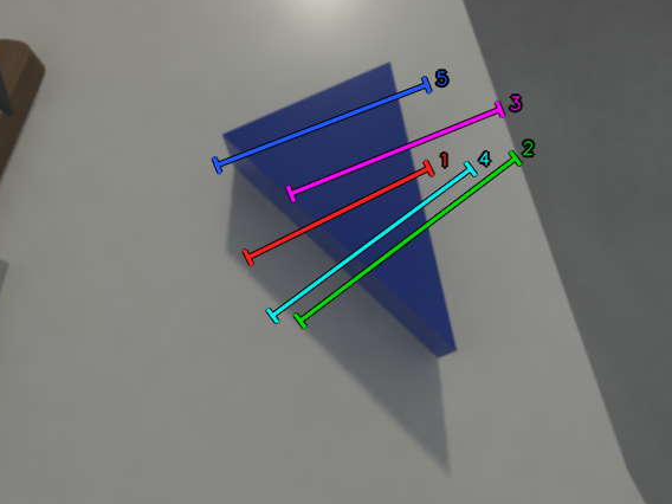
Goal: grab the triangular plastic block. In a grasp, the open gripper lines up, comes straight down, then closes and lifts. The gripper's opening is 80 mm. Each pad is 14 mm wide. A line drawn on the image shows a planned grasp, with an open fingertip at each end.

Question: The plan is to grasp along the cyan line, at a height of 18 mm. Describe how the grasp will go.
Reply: It's held firmly, and lifts cleanly.
